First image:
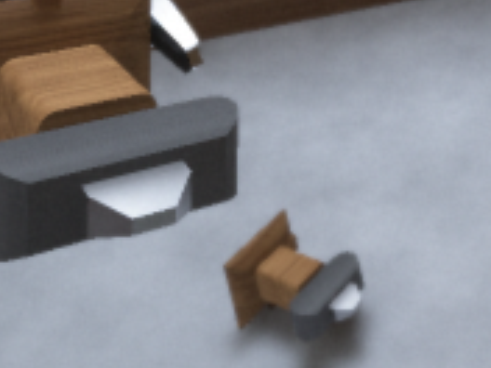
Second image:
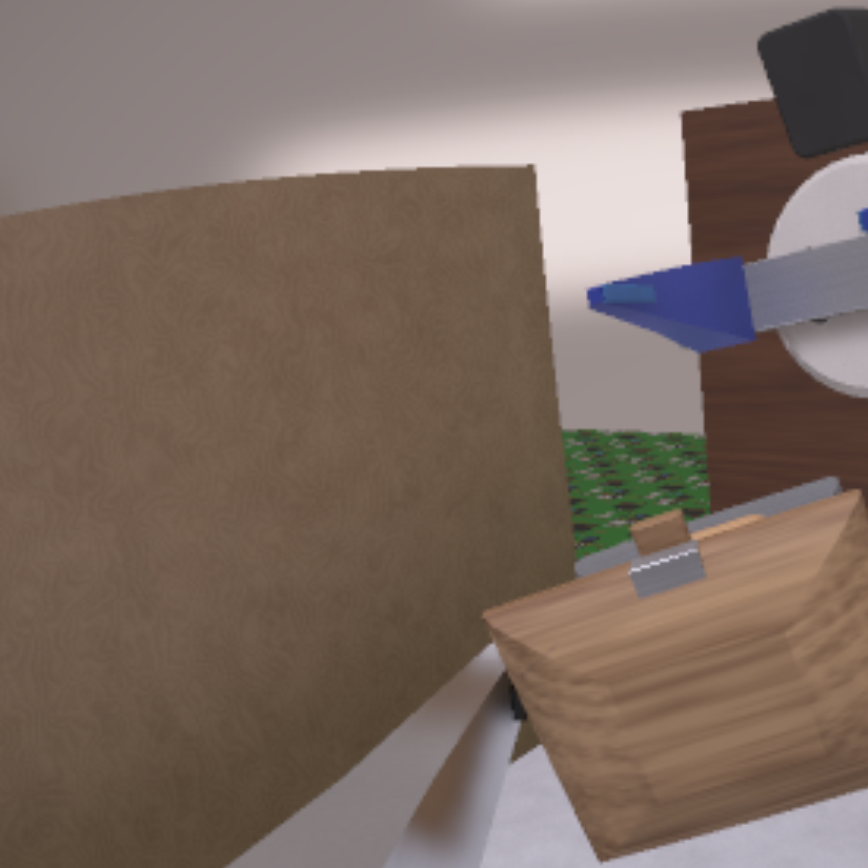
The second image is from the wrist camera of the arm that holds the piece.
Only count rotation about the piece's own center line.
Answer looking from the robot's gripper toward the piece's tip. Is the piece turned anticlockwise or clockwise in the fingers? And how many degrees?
anticlockwise, 19°
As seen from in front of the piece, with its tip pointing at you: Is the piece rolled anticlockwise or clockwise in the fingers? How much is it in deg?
clockwise, 19°
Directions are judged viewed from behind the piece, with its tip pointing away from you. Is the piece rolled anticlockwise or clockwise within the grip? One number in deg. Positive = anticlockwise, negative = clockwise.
+19
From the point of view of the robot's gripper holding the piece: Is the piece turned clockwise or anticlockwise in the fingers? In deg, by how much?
anticlockwise, 19°
